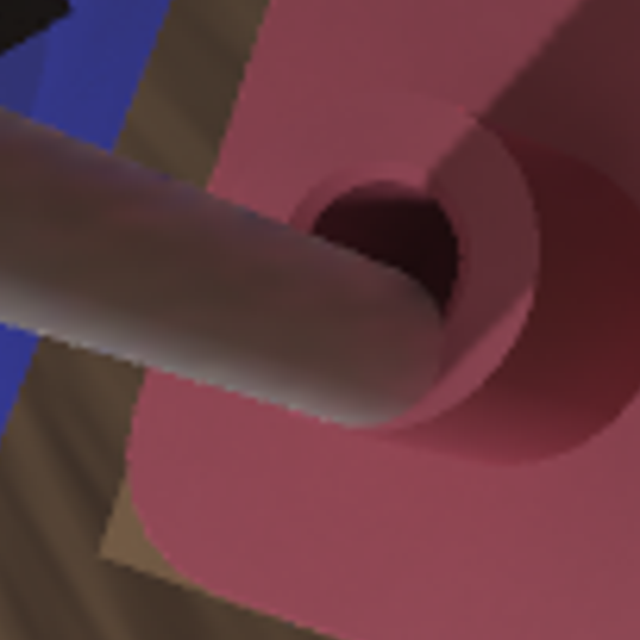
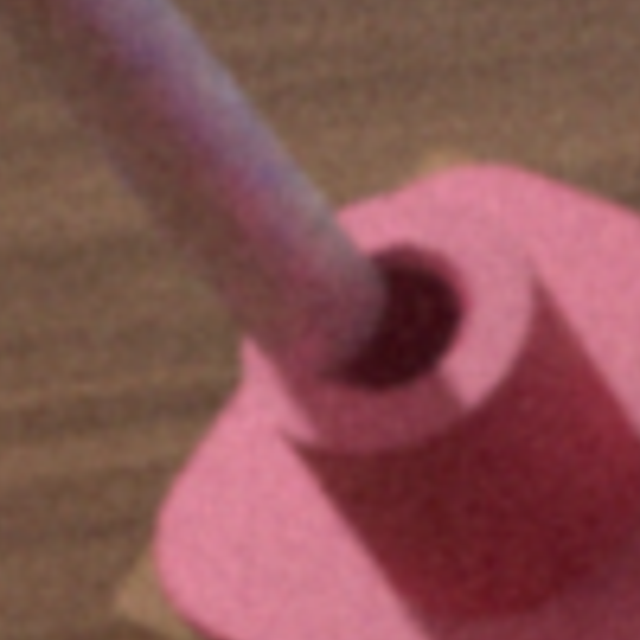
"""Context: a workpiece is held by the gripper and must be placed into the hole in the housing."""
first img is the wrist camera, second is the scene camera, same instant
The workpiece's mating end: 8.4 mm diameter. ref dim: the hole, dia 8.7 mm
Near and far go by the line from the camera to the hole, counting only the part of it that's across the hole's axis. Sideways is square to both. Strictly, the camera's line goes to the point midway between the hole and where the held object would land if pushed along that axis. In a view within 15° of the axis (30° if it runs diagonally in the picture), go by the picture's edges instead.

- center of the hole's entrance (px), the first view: (372, 261)
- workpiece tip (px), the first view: (364, 345)
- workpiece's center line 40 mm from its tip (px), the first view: (60, 238)
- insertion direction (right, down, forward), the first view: [0.54, 0.04, 0.84]
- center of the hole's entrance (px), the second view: (387, 320)
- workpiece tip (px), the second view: (317, 310)
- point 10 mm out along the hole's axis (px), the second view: (326, 229)
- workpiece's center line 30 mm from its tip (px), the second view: (119, 59)
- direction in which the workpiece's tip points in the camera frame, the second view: [0.48, 0.44, 0.76]
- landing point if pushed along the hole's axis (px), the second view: (320, 314)
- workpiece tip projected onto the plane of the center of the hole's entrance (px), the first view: (367, 346)
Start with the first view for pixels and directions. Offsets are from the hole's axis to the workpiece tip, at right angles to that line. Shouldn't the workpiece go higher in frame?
Yes
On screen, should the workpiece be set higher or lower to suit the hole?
higher
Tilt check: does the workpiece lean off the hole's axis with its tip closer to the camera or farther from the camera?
farther
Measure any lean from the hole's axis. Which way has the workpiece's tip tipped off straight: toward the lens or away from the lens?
Away from the lens, by 3°.
